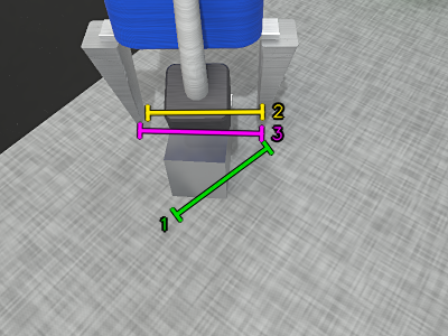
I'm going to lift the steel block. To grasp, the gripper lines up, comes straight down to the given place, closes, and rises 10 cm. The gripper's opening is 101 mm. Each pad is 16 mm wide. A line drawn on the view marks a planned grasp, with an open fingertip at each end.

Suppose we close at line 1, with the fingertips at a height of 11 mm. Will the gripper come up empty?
Yes
